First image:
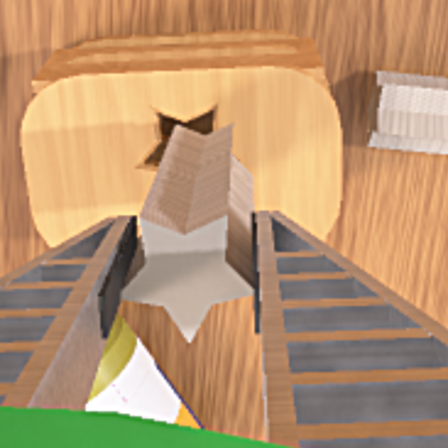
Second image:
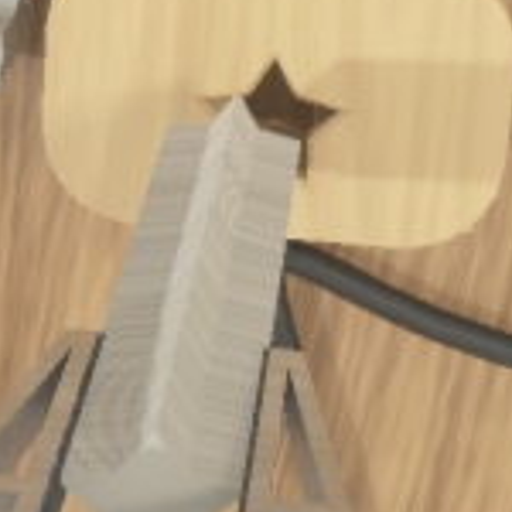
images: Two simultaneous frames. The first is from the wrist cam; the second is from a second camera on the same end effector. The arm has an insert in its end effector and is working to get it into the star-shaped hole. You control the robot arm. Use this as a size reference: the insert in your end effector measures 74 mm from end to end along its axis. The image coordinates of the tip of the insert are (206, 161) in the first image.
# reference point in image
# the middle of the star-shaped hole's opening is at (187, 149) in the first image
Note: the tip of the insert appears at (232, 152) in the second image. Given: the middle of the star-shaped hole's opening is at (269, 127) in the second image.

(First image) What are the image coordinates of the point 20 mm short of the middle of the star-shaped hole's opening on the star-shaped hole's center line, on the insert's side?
(182, 181)

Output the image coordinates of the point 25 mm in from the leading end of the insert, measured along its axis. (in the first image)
(201, 189)

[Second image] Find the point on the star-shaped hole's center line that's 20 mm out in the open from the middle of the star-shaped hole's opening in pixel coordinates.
(258, 178)

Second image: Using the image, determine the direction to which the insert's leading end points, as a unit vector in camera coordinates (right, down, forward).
[-0.01, -0.38, 0.93]

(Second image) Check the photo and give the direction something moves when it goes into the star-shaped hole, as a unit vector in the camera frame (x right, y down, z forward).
[-0.03, -0.24, 0.97]

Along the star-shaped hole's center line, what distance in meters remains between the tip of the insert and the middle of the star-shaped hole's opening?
0.0102 m

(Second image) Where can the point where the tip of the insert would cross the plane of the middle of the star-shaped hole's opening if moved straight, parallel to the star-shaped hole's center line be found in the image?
(239, 127)

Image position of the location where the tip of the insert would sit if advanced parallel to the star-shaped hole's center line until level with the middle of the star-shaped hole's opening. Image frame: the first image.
(207, 146)

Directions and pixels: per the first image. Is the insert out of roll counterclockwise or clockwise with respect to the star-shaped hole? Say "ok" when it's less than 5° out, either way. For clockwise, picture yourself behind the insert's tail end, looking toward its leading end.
ok

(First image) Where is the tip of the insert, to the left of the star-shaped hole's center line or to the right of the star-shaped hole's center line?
Right

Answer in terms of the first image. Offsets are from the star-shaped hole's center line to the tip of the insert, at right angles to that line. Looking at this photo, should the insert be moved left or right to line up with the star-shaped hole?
It should be moved left.

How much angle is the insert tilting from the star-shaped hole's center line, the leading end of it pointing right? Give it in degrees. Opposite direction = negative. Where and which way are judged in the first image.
1

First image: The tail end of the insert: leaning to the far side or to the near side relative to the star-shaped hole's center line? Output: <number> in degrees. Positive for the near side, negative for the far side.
8
